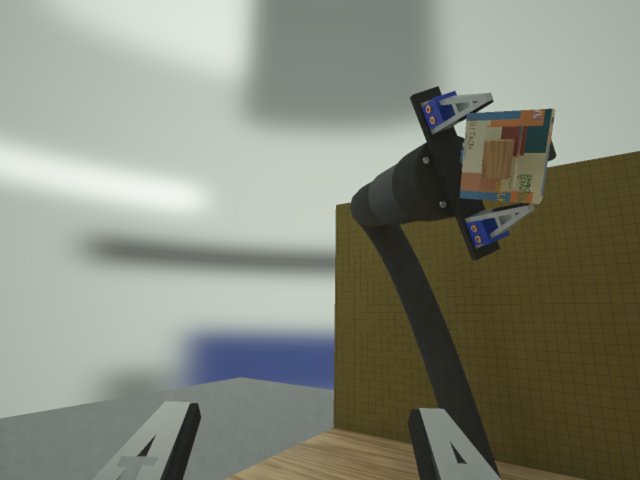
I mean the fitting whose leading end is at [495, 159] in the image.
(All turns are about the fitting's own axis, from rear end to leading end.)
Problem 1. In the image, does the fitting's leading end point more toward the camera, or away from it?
Toward
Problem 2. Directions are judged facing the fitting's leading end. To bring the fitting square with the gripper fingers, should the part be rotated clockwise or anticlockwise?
Anticlockwise
